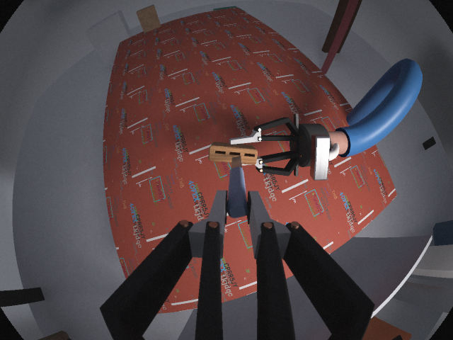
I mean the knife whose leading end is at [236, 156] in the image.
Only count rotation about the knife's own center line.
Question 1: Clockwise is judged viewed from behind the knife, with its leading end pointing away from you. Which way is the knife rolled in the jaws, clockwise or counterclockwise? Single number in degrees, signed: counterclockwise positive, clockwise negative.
17

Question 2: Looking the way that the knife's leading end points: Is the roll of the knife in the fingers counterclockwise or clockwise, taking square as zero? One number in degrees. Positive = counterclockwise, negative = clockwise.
17
